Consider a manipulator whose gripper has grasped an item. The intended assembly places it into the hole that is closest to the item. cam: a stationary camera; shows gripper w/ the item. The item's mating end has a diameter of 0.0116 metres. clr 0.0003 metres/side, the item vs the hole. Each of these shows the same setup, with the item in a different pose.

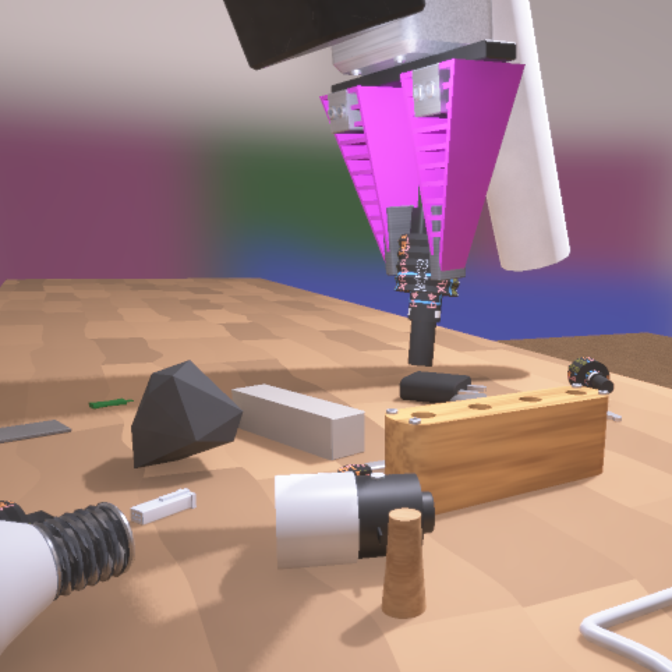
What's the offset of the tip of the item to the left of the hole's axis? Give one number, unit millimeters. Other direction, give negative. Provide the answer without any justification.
1.9

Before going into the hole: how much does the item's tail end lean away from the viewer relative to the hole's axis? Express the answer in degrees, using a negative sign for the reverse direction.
8

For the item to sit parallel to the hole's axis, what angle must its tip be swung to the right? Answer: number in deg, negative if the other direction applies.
4
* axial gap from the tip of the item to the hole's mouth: 24.9 mm

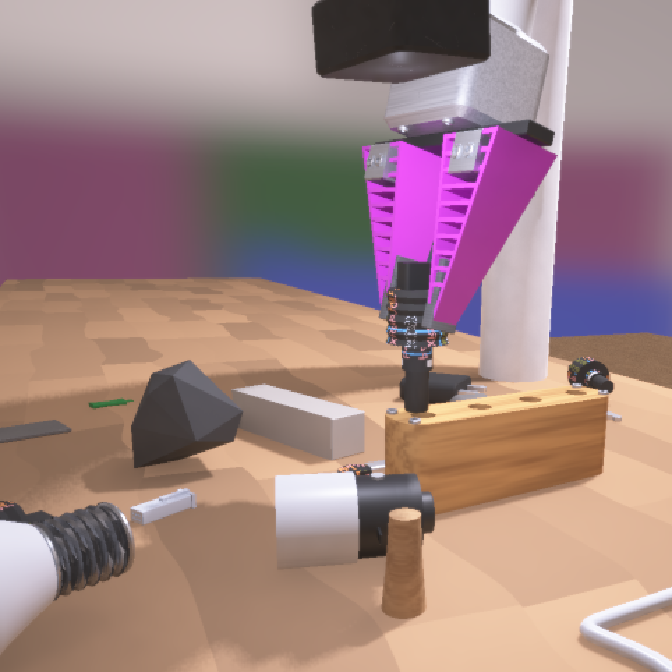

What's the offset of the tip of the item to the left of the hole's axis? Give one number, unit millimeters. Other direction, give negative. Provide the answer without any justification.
3.3

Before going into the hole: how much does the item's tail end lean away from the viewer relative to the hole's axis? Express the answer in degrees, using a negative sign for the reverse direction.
-1

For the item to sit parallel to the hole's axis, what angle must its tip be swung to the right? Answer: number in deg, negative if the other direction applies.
0
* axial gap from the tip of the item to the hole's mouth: 1.4 mm

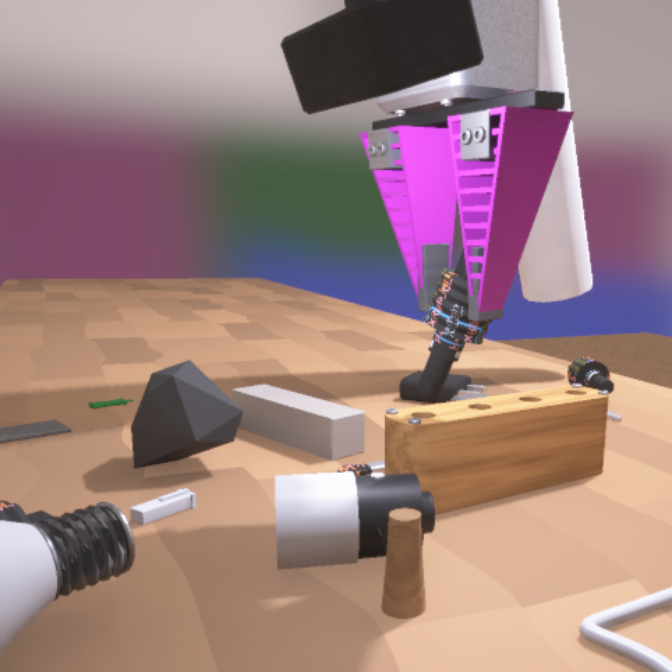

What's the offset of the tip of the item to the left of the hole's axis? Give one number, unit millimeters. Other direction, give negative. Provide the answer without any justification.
-1.8

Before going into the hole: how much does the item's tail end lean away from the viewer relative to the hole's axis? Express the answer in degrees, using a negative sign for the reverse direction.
-7

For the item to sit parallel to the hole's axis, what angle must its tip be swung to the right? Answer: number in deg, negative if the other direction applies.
20
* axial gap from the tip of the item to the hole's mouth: 10.5 mm

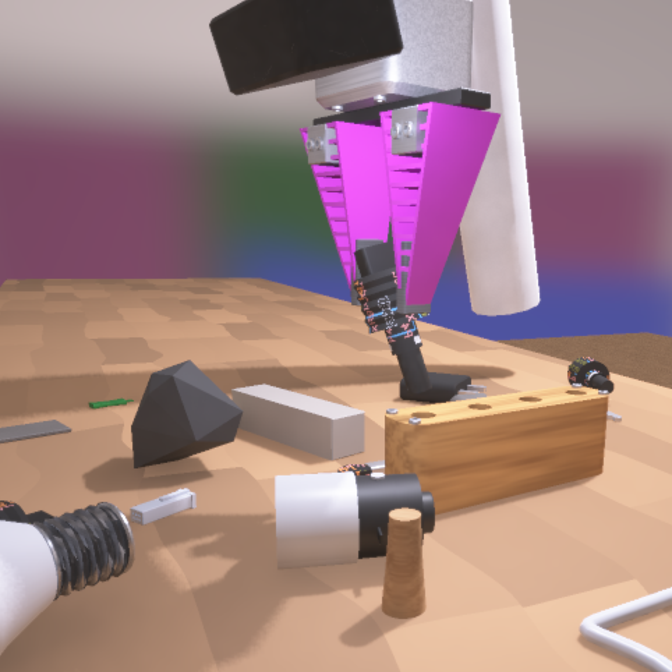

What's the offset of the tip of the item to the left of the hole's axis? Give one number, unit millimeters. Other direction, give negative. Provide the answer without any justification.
1.4

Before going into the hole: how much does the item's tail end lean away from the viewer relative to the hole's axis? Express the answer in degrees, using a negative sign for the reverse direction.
5

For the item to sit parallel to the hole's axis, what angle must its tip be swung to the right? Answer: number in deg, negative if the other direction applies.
-19
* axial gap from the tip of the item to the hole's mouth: 11.7 mm

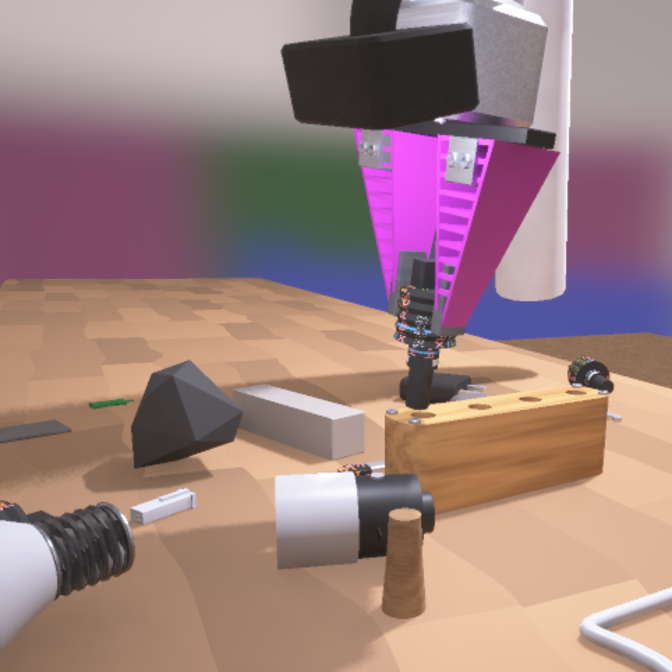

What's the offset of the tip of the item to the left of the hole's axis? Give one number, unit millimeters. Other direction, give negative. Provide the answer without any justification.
3.2

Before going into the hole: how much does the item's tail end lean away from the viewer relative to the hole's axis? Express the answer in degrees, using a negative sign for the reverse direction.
-5

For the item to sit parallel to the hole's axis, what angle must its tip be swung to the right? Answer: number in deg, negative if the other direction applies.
6
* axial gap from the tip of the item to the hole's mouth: 3.1 mm
